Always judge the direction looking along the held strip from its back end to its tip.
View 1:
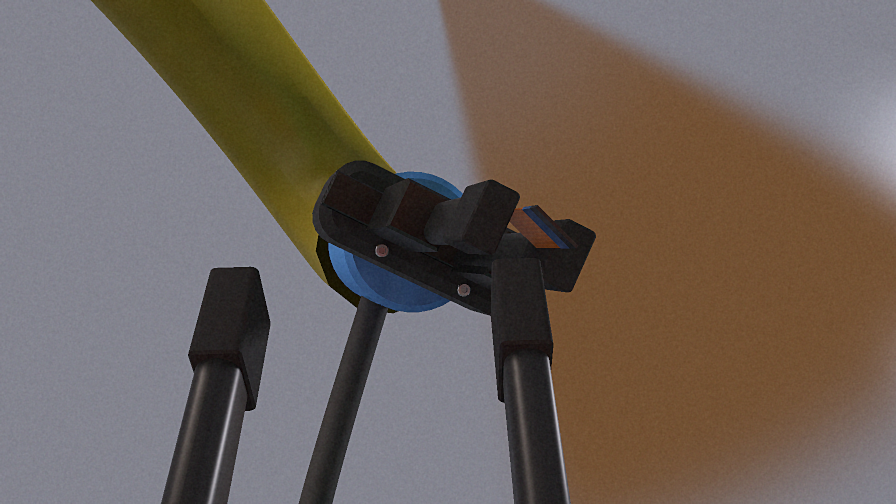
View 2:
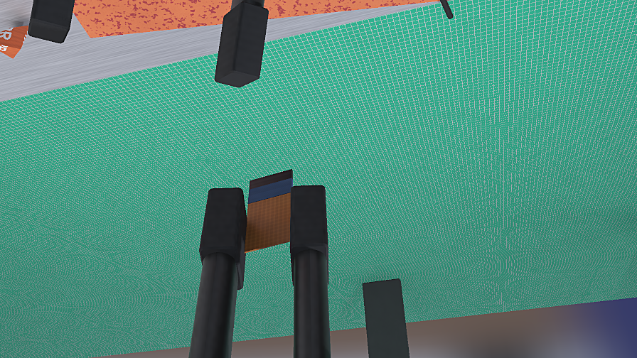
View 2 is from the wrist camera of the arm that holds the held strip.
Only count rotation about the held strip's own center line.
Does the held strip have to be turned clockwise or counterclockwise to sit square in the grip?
Clockwise
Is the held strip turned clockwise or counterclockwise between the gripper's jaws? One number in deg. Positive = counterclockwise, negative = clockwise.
17.7
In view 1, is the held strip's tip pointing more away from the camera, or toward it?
Toward
